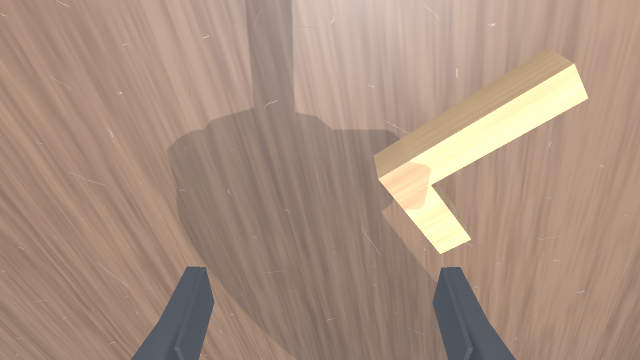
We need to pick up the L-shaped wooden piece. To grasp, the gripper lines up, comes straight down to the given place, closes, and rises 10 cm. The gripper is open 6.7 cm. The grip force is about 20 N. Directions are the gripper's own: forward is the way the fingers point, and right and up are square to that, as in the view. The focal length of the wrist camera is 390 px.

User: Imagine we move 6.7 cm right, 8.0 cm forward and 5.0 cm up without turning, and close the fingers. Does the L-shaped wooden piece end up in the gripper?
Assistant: No

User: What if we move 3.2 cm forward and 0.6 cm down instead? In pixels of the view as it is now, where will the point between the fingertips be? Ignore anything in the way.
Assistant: (323, 225)

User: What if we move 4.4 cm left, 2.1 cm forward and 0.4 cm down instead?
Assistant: (196, 244)

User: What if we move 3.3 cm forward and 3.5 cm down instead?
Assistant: (323, 278)

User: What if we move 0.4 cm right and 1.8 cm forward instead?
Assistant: (336, 242)

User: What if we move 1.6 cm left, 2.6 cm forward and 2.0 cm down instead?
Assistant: (281, 264)
